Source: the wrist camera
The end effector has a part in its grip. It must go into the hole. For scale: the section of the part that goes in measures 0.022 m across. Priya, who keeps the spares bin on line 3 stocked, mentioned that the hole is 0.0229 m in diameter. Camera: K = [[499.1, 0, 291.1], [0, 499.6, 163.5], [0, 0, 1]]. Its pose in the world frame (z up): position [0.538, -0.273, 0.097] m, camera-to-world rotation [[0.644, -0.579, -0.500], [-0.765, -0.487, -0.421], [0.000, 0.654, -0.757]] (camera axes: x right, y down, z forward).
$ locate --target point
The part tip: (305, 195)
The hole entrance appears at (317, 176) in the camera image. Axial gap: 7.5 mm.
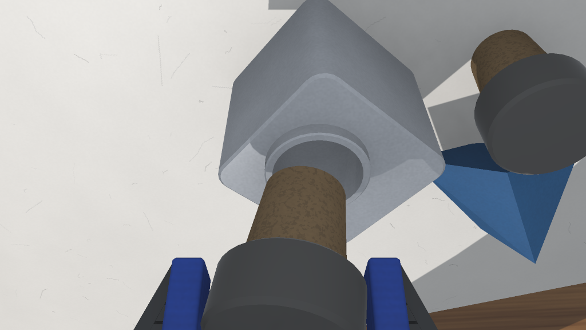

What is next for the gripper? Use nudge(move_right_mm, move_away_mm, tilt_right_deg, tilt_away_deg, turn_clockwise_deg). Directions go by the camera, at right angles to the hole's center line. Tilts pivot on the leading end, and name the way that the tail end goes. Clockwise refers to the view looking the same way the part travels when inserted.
nudge(3.3, 0.8, 8, -2, 0)

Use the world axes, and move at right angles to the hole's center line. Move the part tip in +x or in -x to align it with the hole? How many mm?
+x, 1.7 mm

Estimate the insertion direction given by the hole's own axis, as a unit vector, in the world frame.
[0.00, 0.00, -1.00]

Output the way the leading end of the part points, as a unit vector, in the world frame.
[0.12, -0.07, -0.99]

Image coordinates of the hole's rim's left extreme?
(272, 178)

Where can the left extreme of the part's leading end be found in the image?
(265, 193)

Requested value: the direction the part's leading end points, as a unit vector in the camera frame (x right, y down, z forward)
[0.14, -0.68, 0.72]

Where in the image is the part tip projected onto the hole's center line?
(319, 197)

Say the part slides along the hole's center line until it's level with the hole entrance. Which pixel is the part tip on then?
(304, 174)

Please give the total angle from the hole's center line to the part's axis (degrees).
8°
